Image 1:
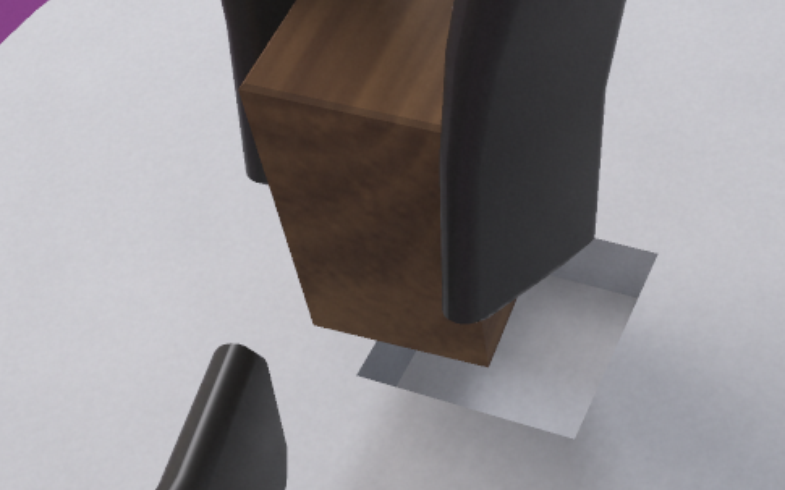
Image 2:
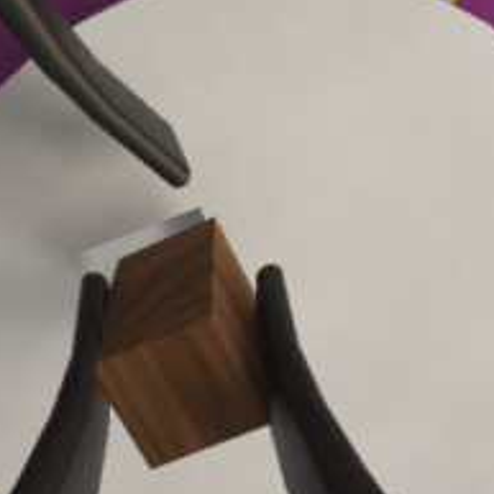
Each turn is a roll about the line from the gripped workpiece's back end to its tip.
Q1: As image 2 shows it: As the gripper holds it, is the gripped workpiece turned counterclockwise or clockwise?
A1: counterclockwise
